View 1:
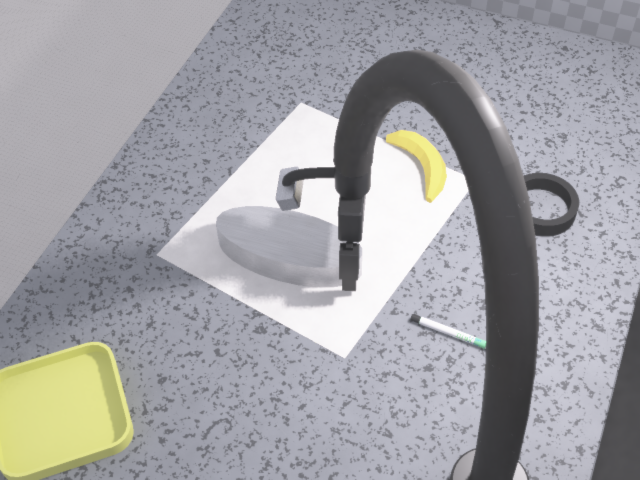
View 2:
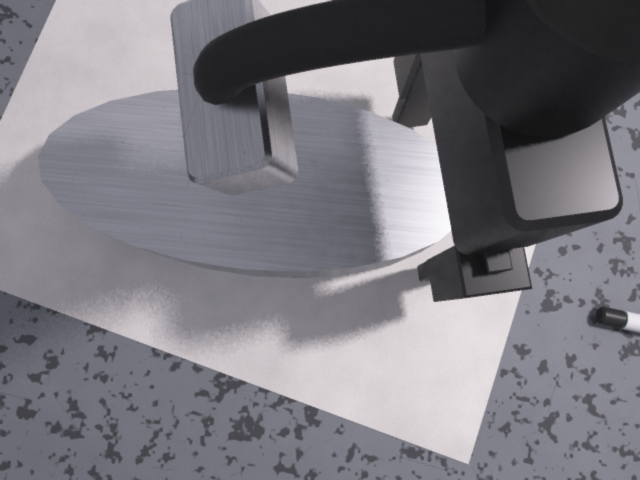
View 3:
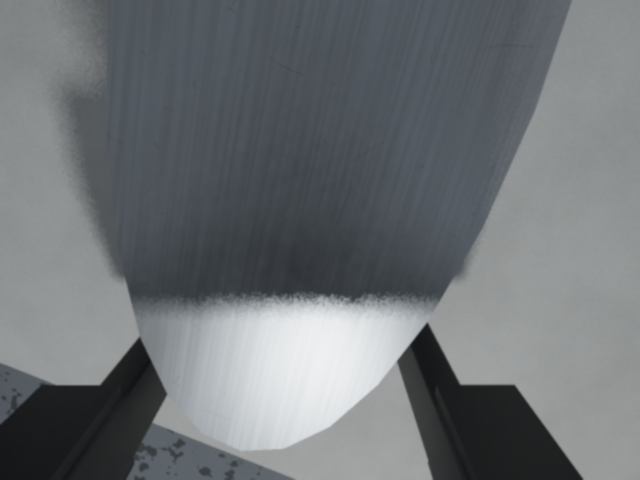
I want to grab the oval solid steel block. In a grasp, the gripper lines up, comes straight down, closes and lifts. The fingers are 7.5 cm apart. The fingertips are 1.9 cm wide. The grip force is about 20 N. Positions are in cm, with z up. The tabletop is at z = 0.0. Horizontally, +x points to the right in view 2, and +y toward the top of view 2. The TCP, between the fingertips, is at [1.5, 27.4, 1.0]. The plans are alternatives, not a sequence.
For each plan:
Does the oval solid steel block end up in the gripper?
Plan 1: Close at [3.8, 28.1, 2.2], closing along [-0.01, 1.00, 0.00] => No.
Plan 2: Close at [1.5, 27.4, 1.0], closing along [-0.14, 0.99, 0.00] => No.
